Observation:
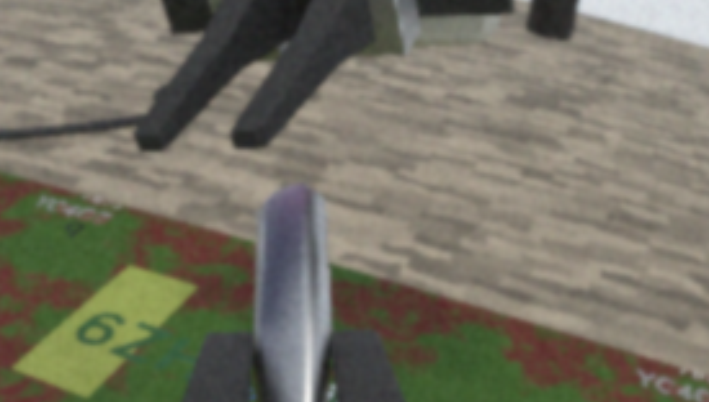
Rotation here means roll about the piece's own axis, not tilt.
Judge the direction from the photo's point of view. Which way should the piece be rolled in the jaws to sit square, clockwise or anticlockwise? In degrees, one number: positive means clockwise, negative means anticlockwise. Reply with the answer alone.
+23
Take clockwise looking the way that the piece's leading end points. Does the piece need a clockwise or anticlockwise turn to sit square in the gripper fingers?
Clockwise
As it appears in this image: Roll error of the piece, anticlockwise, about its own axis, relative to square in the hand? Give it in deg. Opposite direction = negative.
+23
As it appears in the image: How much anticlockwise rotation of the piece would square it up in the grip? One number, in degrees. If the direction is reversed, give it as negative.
-23
